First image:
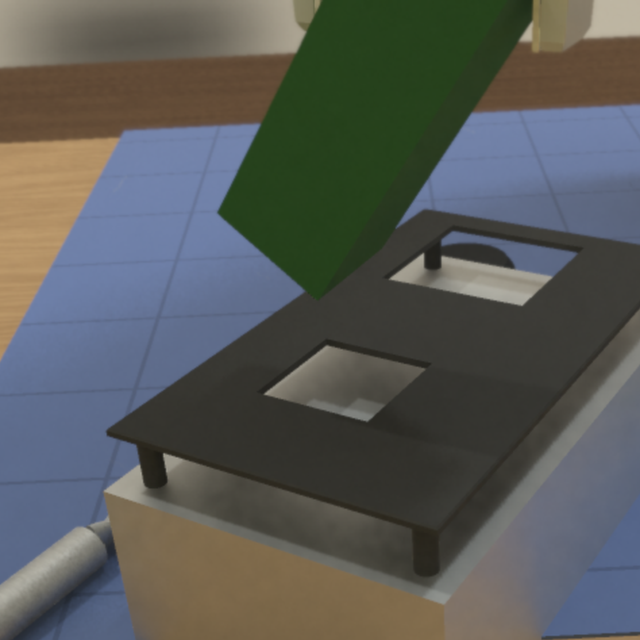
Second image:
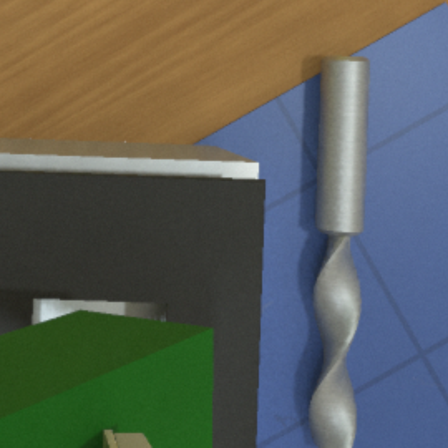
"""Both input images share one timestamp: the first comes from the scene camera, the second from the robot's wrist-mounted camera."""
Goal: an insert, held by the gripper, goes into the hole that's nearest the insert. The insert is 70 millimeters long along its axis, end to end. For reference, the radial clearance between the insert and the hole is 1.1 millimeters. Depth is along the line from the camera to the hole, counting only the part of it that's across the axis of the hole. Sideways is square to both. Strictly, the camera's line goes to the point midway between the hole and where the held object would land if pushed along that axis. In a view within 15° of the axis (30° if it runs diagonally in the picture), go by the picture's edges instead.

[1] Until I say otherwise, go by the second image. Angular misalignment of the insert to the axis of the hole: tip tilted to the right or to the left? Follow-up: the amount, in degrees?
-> right, 30°
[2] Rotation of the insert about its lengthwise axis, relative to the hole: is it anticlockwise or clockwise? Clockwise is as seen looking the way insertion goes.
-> anticlockwise
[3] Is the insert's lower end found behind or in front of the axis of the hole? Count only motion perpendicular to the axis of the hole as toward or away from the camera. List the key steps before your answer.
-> The second image: tip at x=147, y=390, hole at x=98, y=368
The first image: tip at x=300, y=235, hole at x=345, y=377
Let g be the gap along the axis, d the offset away from the second image's camera, and s the offset to the right in the second image
s ≈ 6.4 mm
In the second image it looks 6.3 mm out along the axis: 0.29 g + 0.96 d - 0.04 s = 6.3
In the first image it looks 27.8 mm out along the axis: 0.88 g + 0.47 d + 0.06 s = 27.8
Solving: g = 32.8 mm, d = -3.1 mm
Final answer: in front
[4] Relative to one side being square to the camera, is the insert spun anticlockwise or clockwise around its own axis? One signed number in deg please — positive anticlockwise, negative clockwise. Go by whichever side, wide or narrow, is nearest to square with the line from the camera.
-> -31
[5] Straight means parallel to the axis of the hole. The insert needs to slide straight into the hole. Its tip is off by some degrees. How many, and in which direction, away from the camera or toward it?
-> 18 degrees, away from the camera.
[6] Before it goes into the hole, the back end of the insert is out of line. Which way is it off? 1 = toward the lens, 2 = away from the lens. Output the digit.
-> 1
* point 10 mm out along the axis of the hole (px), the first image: x=342, y=334
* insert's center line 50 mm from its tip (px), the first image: x=422, y=23
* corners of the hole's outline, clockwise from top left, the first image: x=256, y=392, x=326, y=338, x=432, y=363, x=367, y=421
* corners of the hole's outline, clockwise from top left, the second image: x=33, y=298, x=168, y=303, x=163, y=438, x=28, y=433
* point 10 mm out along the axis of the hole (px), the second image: x=104, y=383
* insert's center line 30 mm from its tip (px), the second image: x=58, y=433
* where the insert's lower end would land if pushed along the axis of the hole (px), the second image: x=120, y=341
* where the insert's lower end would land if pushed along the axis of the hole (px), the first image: x=313, y=385
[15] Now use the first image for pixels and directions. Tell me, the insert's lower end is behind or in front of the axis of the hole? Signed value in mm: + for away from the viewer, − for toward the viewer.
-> -2.2
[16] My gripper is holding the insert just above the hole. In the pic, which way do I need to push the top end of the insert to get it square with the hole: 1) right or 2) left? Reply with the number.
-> 2
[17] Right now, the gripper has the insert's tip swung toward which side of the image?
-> Left
